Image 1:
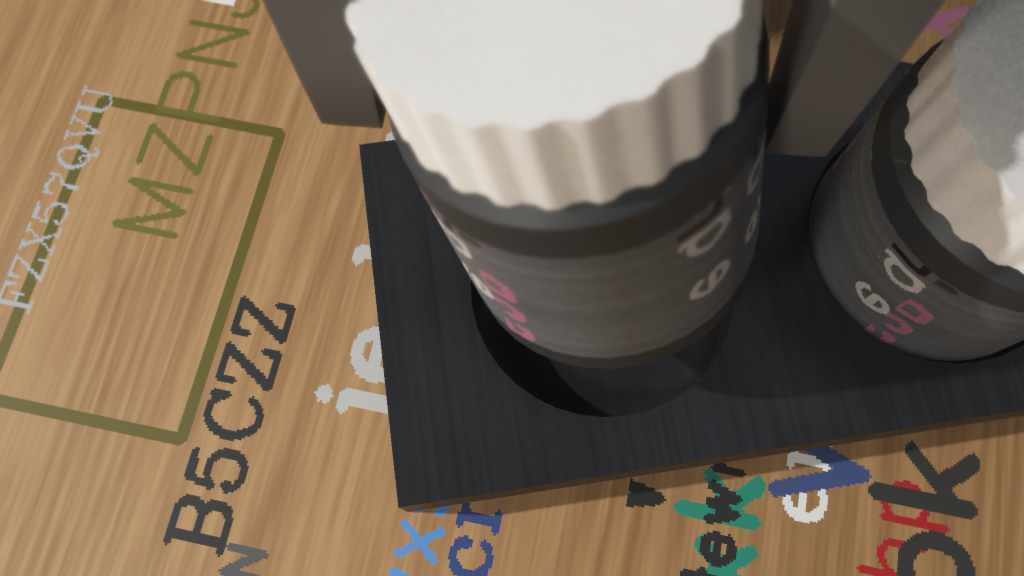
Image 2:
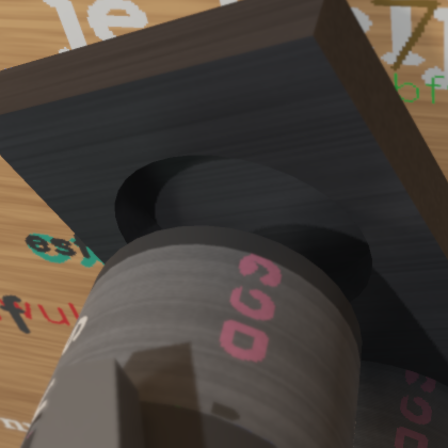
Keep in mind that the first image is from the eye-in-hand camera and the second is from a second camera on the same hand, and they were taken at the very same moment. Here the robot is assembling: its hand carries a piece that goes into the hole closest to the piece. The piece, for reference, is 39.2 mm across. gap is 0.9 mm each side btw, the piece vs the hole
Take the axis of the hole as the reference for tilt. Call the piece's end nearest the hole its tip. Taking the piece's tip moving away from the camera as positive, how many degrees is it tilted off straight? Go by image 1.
-4.9°
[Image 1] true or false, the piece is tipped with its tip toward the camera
true
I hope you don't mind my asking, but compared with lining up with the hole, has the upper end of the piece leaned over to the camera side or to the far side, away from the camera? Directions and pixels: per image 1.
Far side
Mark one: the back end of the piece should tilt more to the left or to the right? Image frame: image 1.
right
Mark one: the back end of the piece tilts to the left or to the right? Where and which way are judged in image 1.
left
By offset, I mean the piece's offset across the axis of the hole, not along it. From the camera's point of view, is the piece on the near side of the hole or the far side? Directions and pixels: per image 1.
The far side.
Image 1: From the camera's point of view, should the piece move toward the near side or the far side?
Toward the near side.
